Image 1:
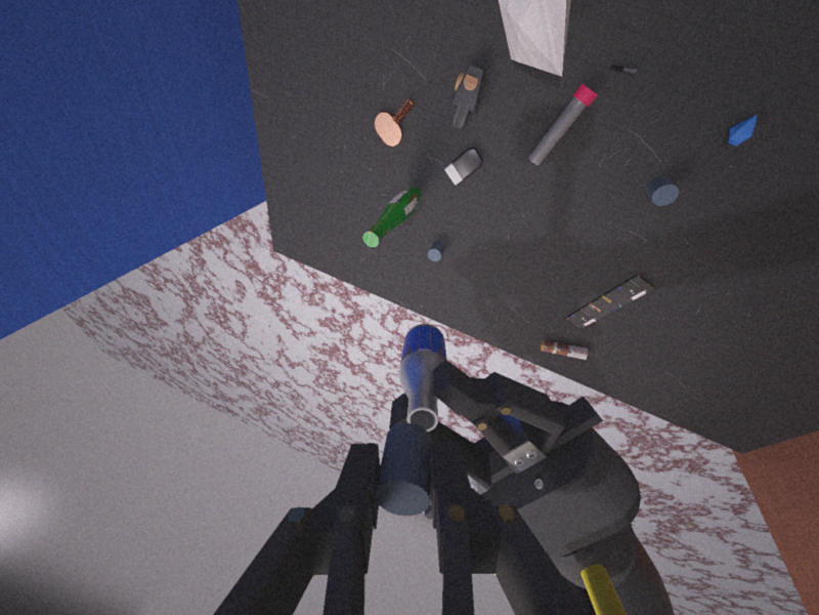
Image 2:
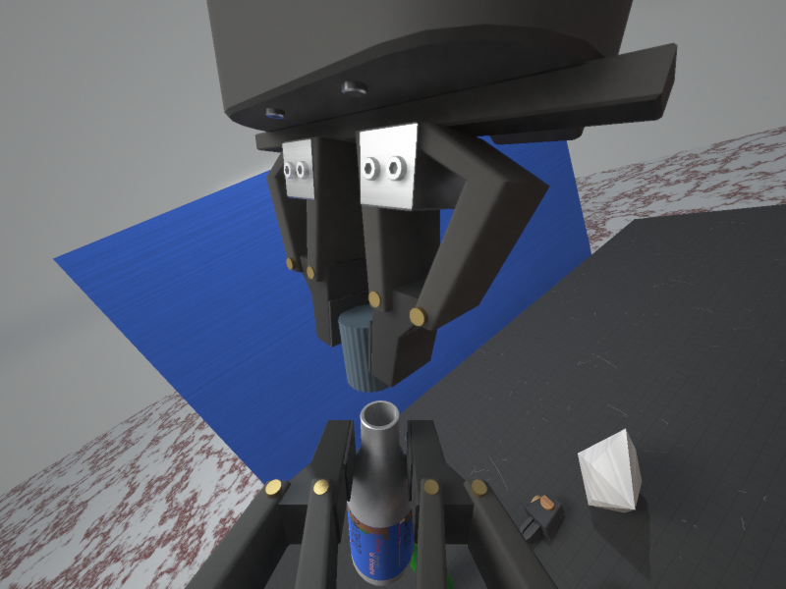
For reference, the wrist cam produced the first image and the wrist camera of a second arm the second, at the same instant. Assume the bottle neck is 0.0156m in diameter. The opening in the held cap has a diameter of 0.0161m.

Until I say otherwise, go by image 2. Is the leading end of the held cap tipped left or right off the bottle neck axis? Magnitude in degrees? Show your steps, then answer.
Leading end at (373,375)
20 mm back along its center line: (368,330)
If it were straight, that would be at (371,330)
The difference has a component of 3.6 px left
At about 2.67 px/mm, that's 3.6 / 2.67 = 1.3 mm
Its rear end leans asin(1.3 / 20) = 4° that way, so its leading end points right
Answer: 4° right

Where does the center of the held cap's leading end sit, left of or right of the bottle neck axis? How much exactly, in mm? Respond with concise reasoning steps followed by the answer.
Leading end at (373,375), bottle neck at (379,413)
Gap along the axis ≈ 14.1 mm
Pushed straight on, it lands at (373,403)
Its miss has a component of 5.8 px left
Scale that way ≈ 2.46 px/mm
Offset = 5.8 / 2.46 = 2.4 mm
Answer: 2.4 mm left

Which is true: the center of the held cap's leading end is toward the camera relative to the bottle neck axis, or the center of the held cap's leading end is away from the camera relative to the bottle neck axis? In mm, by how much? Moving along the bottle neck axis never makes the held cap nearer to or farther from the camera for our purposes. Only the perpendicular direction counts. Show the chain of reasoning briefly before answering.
Image 2: leading end at (373,375), bottle neck at (379,413)
Image 1: leading end at (409,439), bottle neck at (422,420)
Let g be the gap along the axis, d the offset away from image 2's camera, and s the offset to the right in image 2
s ≈ -2.3 mm
In image 2 it looks 14.3 mm out along the axis: 0.73 g + 0.68 d + 0.01 s = 14.3
In image 1 it looks 8.1 mm out along the axis: 0.68 g - 0.48 d - 0.55 s = 8.1
Solving: g = 14.2 mm, d = 5.8 mm
Answer: 5.8 mm away

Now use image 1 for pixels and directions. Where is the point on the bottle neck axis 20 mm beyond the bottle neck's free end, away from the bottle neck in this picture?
(421,454)

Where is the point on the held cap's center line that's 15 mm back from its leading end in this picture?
(405,470)

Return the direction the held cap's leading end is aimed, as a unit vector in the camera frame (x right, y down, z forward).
[0.09, -0.42, 0.90]

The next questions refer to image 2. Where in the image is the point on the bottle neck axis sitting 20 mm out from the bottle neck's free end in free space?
(379,370)

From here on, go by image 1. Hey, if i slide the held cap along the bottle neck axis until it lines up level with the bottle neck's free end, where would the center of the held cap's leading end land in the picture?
(410,416)

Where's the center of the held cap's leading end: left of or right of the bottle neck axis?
Left

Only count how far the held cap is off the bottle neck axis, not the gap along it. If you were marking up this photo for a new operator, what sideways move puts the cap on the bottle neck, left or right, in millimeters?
Right, 6.0 mm

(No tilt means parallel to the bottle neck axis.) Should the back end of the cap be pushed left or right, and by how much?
Right, 2°
